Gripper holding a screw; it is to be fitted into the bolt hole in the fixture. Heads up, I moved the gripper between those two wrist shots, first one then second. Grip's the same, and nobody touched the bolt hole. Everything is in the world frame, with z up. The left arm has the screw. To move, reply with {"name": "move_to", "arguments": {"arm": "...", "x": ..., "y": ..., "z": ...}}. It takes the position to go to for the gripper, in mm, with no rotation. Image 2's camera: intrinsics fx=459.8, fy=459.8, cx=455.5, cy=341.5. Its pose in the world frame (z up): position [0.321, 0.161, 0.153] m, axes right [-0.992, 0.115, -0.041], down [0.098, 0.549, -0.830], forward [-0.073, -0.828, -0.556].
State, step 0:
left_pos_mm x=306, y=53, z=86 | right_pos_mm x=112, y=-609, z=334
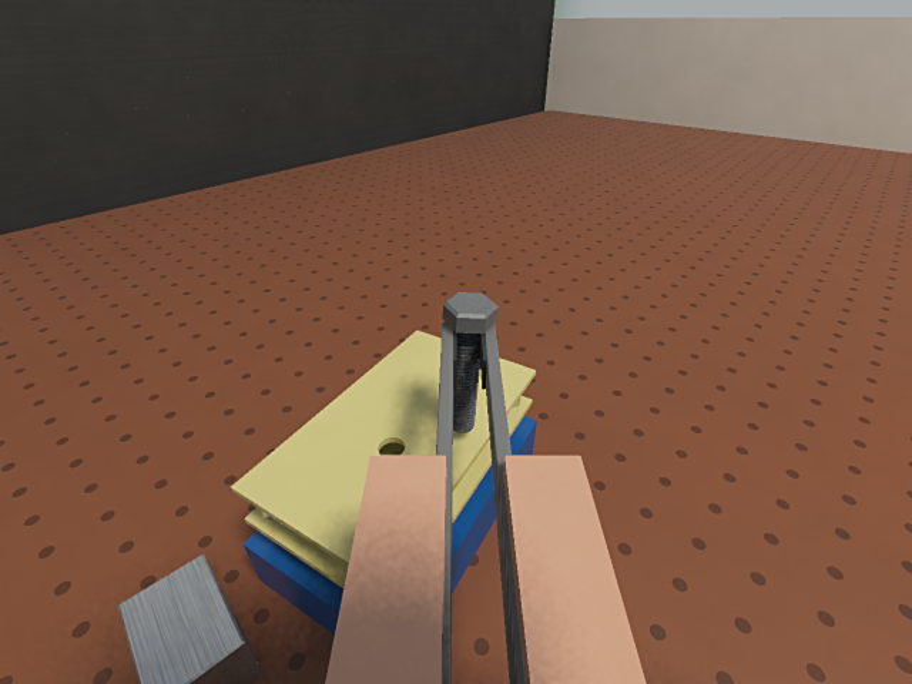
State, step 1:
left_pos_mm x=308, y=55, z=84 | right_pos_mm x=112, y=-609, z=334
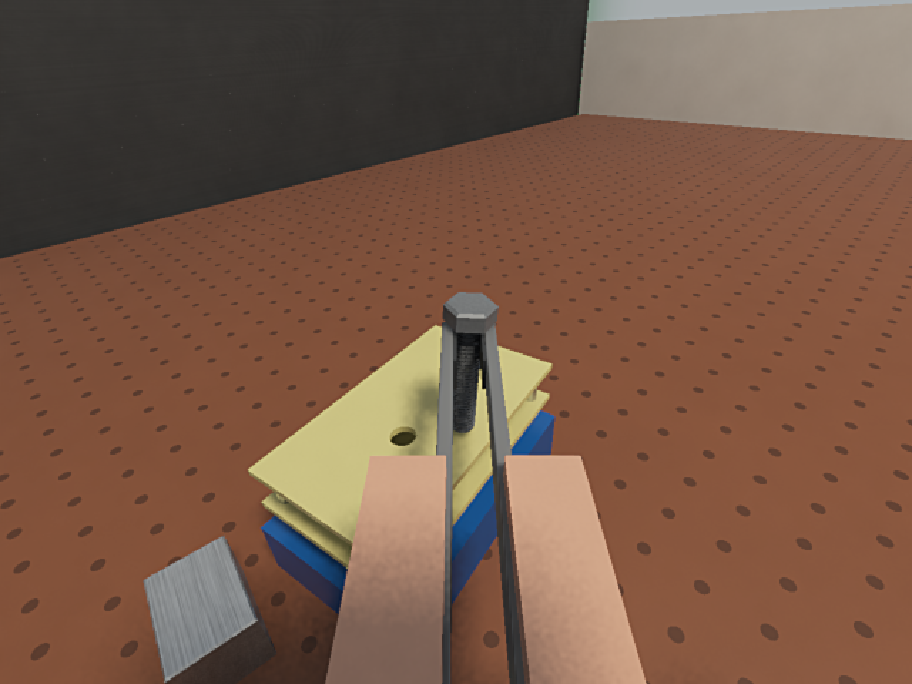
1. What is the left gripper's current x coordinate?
308 mm

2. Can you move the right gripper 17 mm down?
{"name": "move_to", "arguments": {"arm": "right", "x": 112, "y": -609, "z": 317}}

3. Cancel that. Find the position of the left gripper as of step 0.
x=306, y=53, z=86
